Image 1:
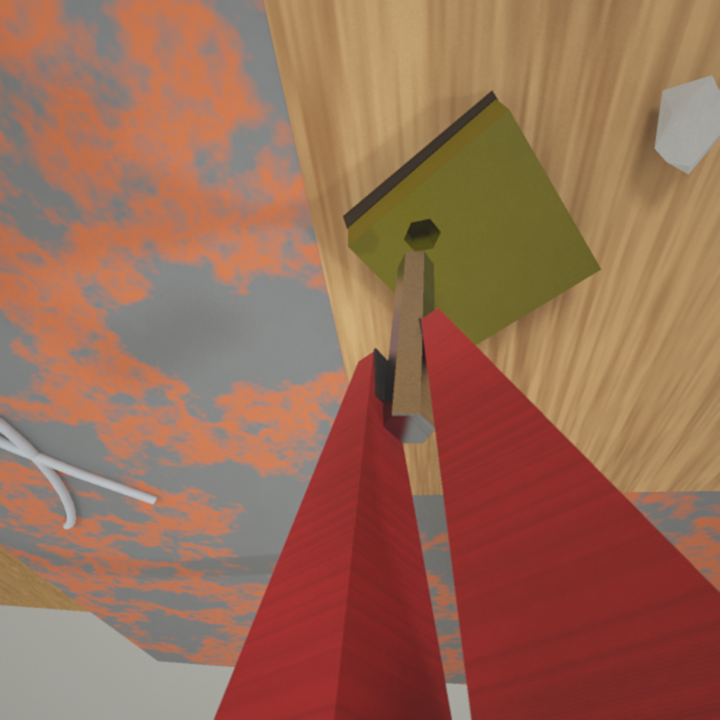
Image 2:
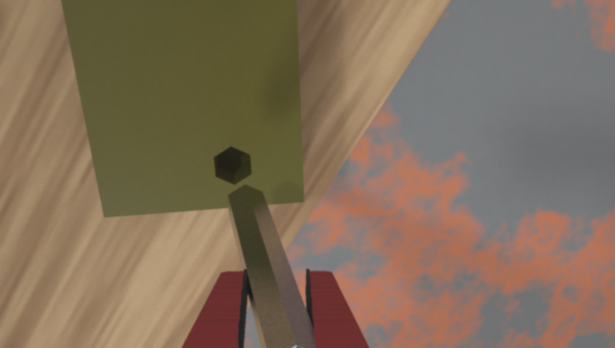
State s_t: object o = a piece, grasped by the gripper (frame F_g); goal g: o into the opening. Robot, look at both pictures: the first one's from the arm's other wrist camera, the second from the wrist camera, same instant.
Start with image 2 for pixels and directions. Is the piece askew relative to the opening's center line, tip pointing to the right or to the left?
left
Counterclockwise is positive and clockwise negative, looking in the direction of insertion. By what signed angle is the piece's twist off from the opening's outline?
-3°
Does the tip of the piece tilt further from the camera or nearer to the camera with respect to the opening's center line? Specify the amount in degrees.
3° nearer
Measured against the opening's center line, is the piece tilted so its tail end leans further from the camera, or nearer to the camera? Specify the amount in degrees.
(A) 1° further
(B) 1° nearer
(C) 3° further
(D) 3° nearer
C
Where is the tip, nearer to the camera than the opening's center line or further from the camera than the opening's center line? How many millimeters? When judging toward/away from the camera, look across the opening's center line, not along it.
2.7 mm further
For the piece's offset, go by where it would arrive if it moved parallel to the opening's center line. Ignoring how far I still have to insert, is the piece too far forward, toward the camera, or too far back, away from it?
It's too far back.
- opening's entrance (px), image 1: (422, 235)
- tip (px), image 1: (415, 265)
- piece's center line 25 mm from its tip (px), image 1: (413, 313)
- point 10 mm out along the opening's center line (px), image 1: (426, 249)
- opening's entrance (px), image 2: (232, 165)
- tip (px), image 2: (245, 201)
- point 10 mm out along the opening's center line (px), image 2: (232, 178)
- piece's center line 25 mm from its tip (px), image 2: (260, 249)
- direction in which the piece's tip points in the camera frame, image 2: [-0.23, -0.44, 0.87]
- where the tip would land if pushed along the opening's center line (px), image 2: (244, 173)
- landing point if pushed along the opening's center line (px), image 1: (409, 236)
